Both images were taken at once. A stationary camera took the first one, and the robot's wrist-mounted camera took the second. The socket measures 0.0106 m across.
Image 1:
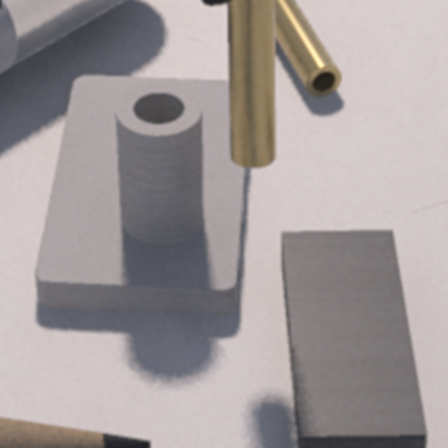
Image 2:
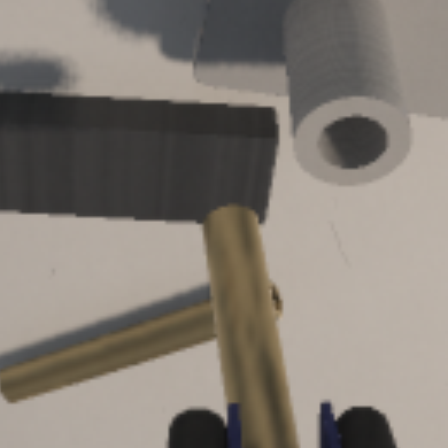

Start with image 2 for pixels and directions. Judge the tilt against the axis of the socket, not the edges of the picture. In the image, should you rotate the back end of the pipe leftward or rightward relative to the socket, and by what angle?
Leftward, 6°
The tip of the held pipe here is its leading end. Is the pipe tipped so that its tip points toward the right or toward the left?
Its tip points toward the left.
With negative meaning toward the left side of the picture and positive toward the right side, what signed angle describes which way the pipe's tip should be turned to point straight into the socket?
+6°
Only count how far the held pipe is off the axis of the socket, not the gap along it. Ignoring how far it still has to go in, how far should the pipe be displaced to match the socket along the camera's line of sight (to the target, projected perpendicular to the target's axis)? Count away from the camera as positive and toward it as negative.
-15.1 mm
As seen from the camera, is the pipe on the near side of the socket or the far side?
far
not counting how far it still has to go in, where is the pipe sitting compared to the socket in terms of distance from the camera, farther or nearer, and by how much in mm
farther, 15.1 mm
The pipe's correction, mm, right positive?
19.6 mm
